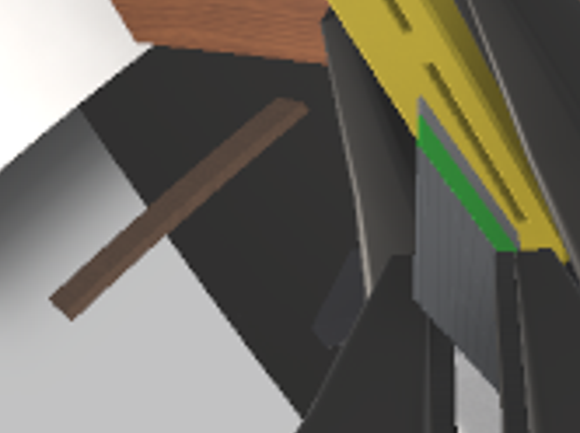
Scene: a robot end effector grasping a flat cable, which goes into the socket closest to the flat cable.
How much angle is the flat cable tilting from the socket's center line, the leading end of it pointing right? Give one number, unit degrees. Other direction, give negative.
-14.1
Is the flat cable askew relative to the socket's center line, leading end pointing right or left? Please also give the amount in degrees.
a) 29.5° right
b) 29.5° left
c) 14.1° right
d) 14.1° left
d
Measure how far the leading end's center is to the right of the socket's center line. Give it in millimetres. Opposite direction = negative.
+0.2
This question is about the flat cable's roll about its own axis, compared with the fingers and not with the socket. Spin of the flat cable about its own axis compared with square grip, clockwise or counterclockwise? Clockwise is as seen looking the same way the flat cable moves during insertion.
Counterclockwise
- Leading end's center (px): x=472, y=170
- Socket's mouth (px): x=478, y=148
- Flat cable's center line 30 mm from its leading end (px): x=479, y=344
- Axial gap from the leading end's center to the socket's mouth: 4.9 mm
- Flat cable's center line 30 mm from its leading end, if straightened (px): x=413, y=340
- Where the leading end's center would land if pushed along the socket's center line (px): x=480, y=147
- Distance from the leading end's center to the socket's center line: 0.2 mm
